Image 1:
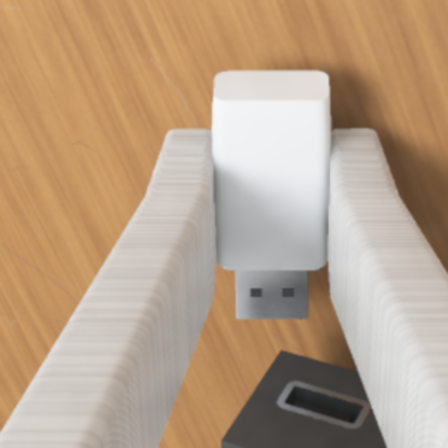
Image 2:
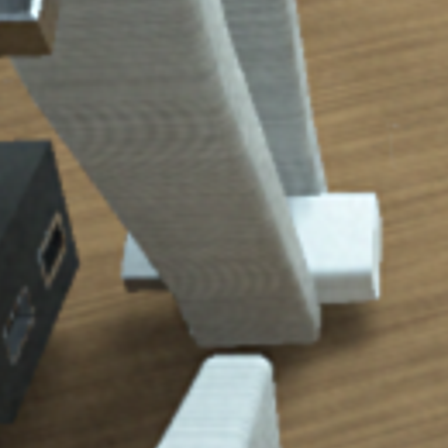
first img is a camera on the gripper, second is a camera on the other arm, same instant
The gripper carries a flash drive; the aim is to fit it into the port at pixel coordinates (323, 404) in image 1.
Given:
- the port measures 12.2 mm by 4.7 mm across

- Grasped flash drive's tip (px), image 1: (272, 311)
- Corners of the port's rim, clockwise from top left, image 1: (294, 385), (364, 405), (354, 424), (283, 403)
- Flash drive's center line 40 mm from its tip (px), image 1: (271, 103)
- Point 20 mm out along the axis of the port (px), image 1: (326, 306)
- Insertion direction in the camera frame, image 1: [0.02, 0.85, 0.53]
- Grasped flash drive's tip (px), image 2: (127, 257)
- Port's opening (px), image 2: (52, 249)
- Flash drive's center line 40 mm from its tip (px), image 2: (358, 248)
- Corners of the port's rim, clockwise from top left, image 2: (58, 218), (64, 243), (47, 281), (40, 256)
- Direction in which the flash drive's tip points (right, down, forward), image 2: [-1.00, 0.04, 0.04]
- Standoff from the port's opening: 7.9 mm
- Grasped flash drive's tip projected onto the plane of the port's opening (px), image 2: (82, 258)
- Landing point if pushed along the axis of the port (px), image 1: (272, 347)

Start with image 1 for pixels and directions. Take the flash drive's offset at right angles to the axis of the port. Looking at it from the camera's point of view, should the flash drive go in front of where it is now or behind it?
front

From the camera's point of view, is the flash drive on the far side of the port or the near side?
The far side

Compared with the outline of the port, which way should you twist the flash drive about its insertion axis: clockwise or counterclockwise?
Twist it clockwise.
